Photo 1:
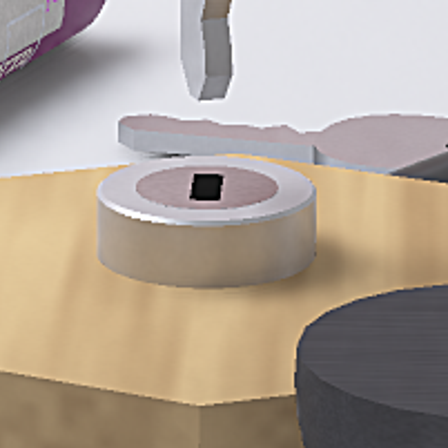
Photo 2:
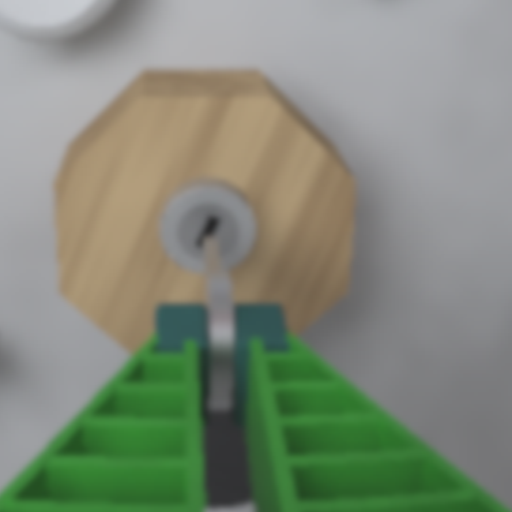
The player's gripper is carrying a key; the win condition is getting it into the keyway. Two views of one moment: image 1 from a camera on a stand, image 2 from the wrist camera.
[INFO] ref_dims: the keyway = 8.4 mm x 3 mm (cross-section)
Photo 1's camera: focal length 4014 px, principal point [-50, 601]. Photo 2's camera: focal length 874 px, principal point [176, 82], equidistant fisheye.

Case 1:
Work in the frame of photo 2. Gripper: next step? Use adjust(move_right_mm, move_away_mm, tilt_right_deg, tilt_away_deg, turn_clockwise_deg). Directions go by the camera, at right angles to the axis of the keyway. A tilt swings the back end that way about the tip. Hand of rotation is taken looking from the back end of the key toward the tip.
adjust(0.1, 0.0, 0, 0, 22)
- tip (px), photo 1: [207, 96]
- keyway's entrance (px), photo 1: [206, 187]
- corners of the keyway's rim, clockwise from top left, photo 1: [193, 174], [223, 174], [219, 200], [189, 200]
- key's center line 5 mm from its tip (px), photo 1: [207, 47]
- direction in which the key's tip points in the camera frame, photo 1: [0.02, 0.92, 0.40]
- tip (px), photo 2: [209, 249]
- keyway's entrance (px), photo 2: [208, 232]
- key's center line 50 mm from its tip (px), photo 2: [221, 371]
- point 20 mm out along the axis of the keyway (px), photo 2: [211, 270]
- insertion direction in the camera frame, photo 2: [0.00, -0.23, 0.97]
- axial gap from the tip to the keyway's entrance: 9.4 mm
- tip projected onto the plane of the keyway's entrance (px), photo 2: [208, 232]
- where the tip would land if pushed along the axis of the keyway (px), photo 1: [206, 187]
